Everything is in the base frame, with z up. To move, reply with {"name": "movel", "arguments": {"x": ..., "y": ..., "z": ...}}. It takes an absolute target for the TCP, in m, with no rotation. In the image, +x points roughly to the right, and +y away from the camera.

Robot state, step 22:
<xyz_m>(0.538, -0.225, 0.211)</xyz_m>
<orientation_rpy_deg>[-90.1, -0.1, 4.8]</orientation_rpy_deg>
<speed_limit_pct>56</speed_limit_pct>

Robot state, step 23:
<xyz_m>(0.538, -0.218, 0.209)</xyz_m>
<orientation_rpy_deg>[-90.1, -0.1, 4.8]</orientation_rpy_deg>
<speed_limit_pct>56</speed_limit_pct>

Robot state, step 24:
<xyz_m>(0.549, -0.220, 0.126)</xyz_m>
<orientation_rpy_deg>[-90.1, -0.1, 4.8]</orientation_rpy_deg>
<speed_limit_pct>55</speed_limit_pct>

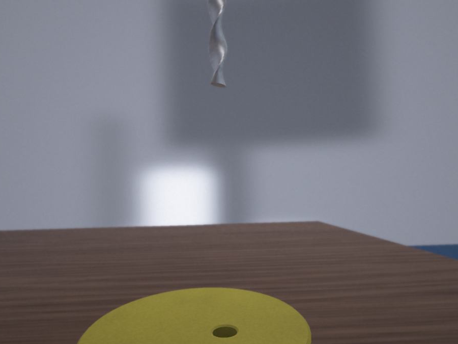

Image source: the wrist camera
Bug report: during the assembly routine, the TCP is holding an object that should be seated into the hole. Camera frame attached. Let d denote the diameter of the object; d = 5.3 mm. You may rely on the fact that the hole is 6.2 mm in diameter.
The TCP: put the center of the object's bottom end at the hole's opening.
{"name": "movel", "arguments": {"x": 0.549, "y": -0.223, "z": 0.062}}
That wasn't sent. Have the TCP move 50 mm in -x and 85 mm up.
{"name": "movel", "arguments": {"x": 0.499, "y": -0.220, "z": 0.211}}
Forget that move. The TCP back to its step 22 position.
{"name": "movel", "arguments": {"x": 0.538, "y": -0.225, "z": 0.211}}
